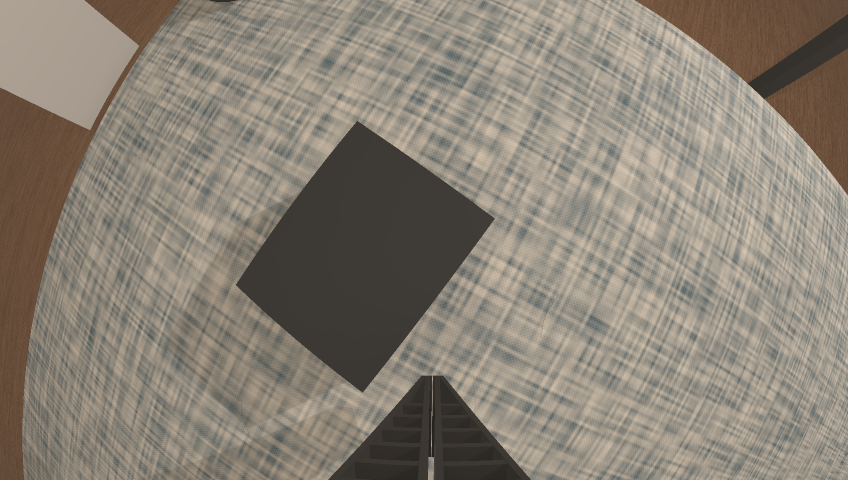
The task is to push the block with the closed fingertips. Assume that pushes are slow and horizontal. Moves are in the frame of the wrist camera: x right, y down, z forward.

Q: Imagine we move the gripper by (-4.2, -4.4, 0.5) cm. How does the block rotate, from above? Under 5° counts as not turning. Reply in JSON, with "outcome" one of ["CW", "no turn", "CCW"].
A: {"outcome": "CW"}

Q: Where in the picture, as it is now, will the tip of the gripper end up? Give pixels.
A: (310, 268)
